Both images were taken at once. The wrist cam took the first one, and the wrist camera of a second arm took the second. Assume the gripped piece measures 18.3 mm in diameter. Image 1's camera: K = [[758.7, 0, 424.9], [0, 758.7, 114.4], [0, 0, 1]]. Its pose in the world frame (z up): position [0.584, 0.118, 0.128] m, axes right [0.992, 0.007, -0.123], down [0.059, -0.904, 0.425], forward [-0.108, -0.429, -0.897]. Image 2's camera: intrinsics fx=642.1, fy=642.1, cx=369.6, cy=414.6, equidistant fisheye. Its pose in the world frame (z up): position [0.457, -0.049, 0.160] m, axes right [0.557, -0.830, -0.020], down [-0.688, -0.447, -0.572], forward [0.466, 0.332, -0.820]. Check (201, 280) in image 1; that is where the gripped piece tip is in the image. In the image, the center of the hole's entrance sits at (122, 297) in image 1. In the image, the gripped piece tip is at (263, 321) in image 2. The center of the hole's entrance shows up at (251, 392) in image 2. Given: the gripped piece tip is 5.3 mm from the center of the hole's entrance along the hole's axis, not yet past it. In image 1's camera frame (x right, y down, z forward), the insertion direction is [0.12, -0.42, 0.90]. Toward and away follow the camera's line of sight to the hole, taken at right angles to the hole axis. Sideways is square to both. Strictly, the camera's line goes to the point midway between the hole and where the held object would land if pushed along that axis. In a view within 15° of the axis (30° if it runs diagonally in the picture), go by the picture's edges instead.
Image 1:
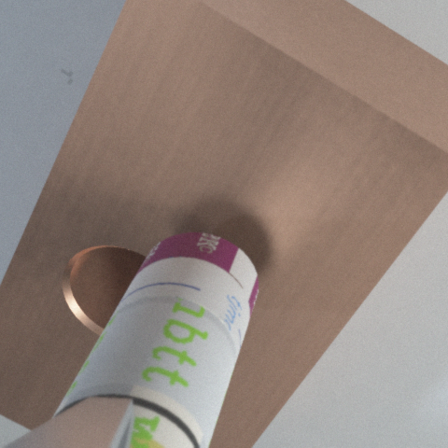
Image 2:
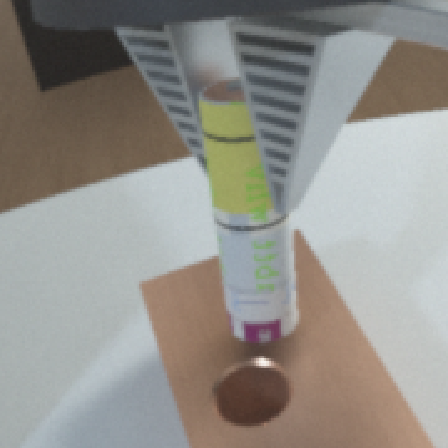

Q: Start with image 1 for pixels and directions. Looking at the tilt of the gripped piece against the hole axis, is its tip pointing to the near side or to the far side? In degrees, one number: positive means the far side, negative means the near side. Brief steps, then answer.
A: If it were straight, the gripped piece would be seen about 44° from end-on
It's seen about 39° from end-on
Its tail end leans 44 - 39 = 5° to the near side, so its tip points to the far side
Final answer: +5
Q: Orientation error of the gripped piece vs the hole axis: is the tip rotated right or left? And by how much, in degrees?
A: left, 5 degrees
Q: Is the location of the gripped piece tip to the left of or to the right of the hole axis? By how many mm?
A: right, 9.0 mm
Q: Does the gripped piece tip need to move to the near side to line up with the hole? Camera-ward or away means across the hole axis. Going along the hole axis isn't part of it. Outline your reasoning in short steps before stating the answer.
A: Image 1: tip at (201, 280), hole at (122, 297)
Image 2: tip at (263, 321), hole at (251, 392)
Let g be the gap along the axis, d the offset away from image 1's camera, and s the offset to the right in image 1
s ≈ 9.0 mm
In image 1 it looks -8.4 mm out along the axis: 0.74 g + 0.68 d - 0.03 s = -8.4
In image 2 it looks 17.6 mm out along the axis: 0.62 g - 0.78 d + 0.04 s = 17.6
Solving: g = 5.4 mm, d = -17.8 mm
Final answer: no
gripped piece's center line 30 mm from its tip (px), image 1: (135, 426)
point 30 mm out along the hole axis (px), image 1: (17, 437)
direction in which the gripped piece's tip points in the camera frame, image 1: [0.00, -0.40, 0.92]
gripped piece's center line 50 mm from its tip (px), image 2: (246, 150)
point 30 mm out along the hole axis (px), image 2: (229, 310)
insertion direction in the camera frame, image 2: [0.02, 0.57, 0.82]
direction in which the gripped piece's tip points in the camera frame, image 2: [-0.02, 0.67, 0.74]
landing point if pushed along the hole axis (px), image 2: (266, 334)
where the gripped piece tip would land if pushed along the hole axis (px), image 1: (213, 260)
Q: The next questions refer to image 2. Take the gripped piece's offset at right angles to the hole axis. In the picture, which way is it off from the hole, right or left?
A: right
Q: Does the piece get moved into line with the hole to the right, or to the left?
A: left
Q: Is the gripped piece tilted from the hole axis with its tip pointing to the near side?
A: yes
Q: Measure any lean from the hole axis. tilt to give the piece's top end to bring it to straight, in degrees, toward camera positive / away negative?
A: +6°
